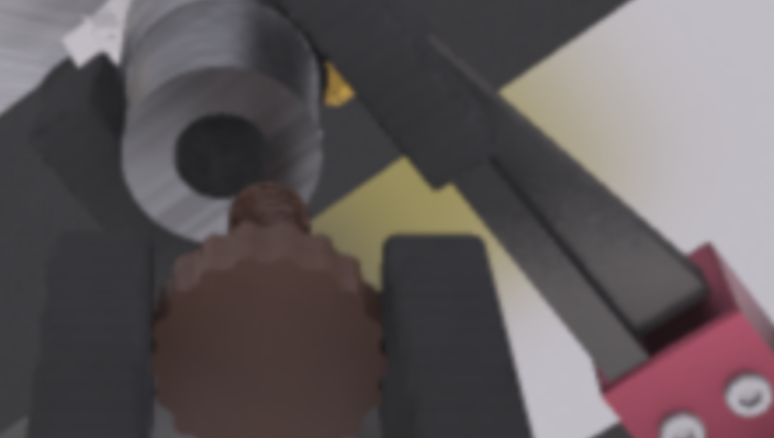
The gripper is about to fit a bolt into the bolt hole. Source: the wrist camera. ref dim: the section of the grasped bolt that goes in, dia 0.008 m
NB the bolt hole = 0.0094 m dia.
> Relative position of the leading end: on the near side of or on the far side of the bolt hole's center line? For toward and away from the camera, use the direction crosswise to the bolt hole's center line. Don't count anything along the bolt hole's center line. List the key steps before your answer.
Leading end at (269, 218), bolt hole at (221, 156)
Gap along the axis ≈ 3.7 mm
Pushed straight in, it lands at (268, 199)
Its miss has a component of 42.5 px to the far side
Scale that way ≈ 9.2 px/mm
Offset = 42.5 / 9.2 = 4.6 mm
Final answer: Far side
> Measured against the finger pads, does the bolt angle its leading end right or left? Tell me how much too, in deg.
Right, 2°
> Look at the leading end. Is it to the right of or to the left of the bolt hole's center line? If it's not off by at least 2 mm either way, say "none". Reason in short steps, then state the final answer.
Leading end at (269, 218), bolt hole at (221, 156)
Gap along the axis ≈ 3.7 mm
Pushed straight in, it lands at (268, 199)
Its miss has a component of 46.9 px right
Scale that way ≈ 10.43 px/mm
Offset = 46.9 / 10.43 = 4.5 mm
Final answer: Right
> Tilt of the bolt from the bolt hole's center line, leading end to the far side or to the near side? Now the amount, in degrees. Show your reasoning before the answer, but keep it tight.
If it were straight, the bolt would be seen about 30° from end-on
It's seen about 25° from end-on
Its back end leans 30 - 25 = 5° to the near side, so its leading end points to the far side
Final answer: Far side, 5°
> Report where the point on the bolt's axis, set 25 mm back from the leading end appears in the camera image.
(267, 347)
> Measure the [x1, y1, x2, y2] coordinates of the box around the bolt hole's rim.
[172, 112, 270, 199]
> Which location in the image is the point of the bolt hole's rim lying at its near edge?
(220, 112)
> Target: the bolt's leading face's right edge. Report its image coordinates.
(309, 218)
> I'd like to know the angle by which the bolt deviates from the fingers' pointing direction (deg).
9°
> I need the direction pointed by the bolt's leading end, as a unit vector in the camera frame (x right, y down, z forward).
[0.07, -0.33, 0.94]
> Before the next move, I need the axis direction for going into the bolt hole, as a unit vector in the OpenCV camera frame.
[0.04, -0.41, 0.91]
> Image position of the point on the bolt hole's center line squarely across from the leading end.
(221, 175)
